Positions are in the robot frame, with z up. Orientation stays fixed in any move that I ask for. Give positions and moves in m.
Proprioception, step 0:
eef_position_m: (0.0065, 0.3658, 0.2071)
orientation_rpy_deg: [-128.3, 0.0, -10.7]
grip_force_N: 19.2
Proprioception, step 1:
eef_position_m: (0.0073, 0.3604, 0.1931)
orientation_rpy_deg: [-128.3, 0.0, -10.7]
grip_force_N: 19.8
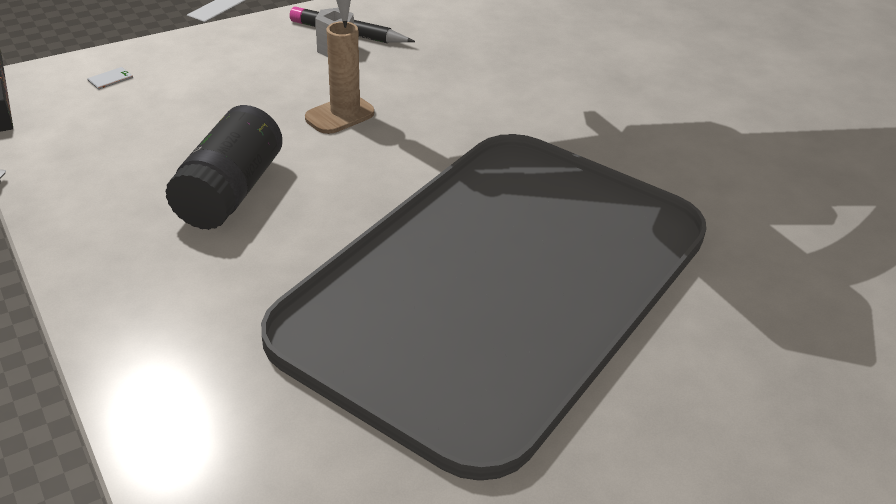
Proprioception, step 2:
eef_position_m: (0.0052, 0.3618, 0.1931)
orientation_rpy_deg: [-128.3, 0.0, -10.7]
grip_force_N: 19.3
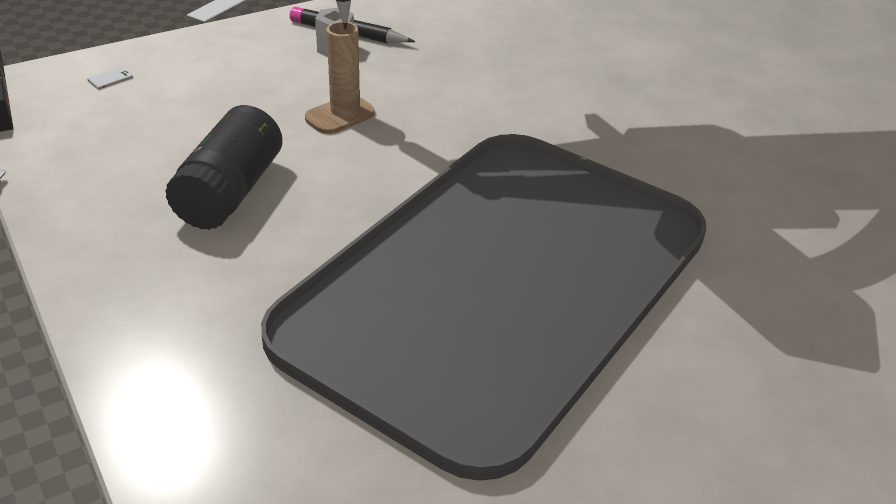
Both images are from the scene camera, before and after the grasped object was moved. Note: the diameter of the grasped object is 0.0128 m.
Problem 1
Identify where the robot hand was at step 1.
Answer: (0.0073, 0.3604, 0.1931)
